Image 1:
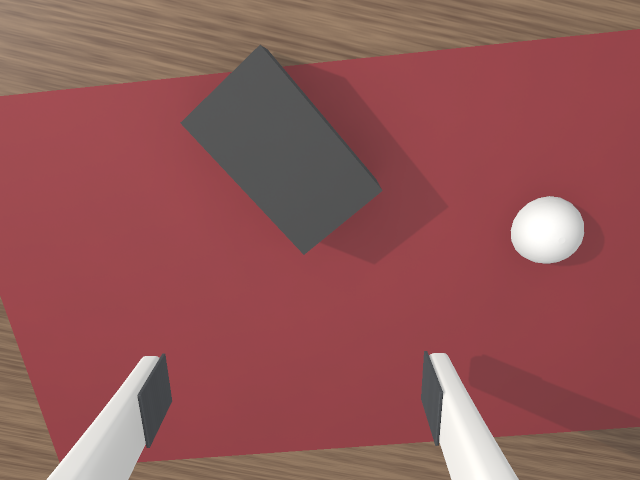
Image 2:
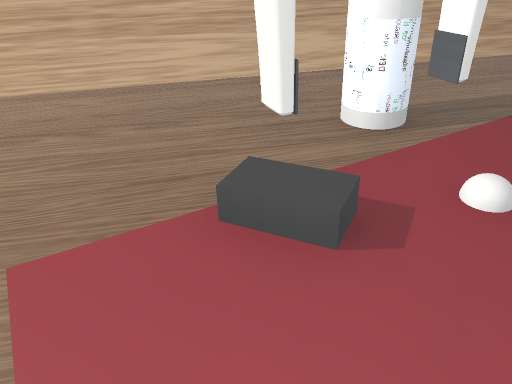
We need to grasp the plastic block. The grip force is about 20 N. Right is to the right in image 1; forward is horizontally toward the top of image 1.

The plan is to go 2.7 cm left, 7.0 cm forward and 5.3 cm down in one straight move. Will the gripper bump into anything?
No
